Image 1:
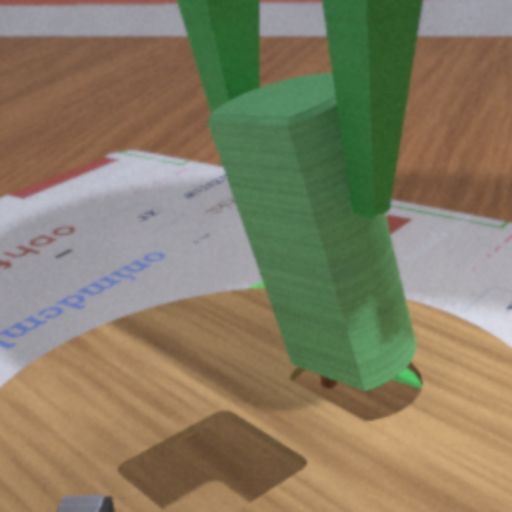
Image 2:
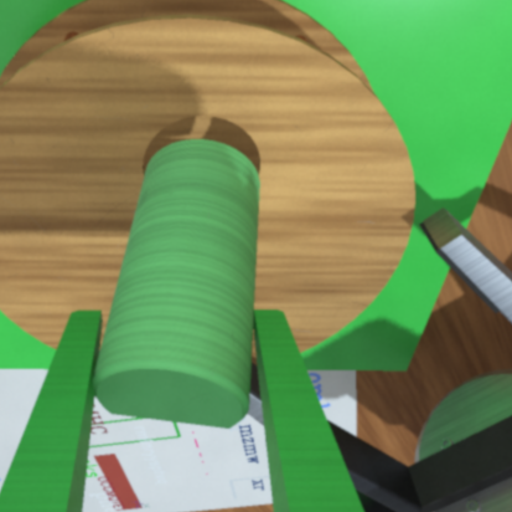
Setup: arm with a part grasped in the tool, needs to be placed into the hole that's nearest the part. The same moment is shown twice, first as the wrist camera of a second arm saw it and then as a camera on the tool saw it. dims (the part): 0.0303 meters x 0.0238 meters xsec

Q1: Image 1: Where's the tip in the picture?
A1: x=353, y=361
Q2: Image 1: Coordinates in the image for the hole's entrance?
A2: x=354, y=382
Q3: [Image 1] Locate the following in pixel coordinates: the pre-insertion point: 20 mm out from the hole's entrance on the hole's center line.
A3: x=351, y=307
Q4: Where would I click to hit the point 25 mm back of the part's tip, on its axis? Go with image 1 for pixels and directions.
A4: x=325, y=266
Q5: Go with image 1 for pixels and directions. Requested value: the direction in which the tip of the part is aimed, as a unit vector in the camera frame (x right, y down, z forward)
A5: [0.26, 0.79, 0.56]
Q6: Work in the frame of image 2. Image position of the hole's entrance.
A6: x=201, y=168
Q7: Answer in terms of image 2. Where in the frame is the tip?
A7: x=202, y=180
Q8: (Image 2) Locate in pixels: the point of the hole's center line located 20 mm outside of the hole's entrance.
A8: x=204, y=214
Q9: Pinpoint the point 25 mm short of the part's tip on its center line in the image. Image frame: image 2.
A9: x=191, y=254
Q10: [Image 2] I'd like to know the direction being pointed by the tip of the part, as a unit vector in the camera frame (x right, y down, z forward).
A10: [0.13, -0.72, 0.69]
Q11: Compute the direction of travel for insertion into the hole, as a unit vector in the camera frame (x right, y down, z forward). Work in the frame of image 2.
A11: [-0.01, -0.61, 0.79]
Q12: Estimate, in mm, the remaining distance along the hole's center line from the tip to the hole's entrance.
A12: 6 mm
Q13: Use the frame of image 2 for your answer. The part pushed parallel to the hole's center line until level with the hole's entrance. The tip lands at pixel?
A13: x=201, y=168
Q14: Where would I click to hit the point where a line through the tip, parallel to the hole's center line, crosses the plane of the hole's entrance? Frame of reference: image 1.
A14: x=354, y=382
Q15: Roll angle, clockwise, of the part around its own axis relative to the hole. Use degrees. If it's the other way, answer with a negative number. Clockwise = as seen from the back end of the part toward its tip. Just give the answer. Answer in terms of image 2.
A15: -0.9
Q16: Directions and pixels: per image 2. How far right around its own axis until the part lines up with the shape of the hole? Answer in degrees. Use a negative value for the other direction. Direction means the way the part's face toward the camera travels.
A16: +0.9
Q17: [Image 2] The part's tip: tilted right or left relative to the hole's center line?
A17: right
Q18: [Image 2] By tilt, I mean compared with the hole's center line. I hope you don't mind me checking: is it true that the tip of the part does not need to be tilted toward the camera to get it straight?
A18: Yes
